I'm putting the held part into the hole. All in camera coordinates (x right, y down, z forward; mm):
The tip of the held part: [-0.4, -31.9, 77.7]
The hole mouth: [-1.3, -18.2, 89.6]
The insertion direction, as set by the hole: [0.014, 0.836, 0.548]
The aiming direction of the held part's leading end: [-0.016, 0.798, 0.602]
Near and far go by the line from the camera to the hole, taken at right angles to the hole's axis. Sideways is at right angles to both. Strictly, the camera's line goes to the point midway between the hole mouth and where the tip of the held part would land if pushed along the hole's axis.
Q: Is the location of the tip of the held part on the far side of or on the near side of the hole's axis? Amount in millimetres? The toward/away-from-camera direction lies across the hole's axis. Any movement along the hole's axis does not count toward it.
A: 2.5 mm to the near side

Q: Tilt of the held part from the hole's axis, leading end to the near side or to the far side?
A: far side

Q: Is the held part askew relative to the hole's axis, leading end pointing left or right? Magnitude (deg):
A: 2° left

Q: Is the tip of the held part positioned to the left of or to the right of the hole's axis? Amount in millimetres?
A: 1.1 mm right
